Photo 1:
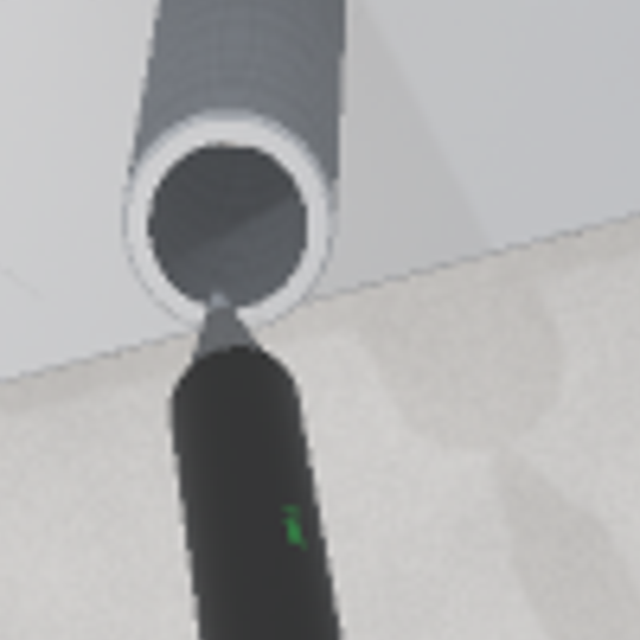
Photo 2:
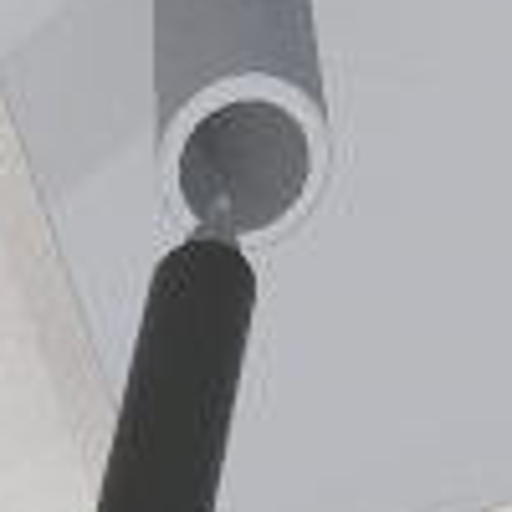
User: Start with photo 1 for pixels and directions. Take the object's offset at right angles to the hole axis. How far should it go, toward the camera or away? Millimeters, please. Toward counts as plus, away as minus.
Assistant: +2 mm
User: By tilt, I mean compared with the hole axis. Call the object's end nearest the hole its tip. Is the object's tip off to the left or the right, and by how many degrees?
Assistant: The left, 8°
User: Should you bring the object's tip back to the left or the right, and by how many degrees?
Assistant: The right, 8°
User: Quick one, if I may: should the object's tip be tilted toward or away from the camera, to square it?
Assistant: Away
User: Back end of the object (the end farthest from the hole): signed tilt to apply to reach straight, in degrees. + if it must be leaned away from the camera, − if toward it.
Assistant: -8°
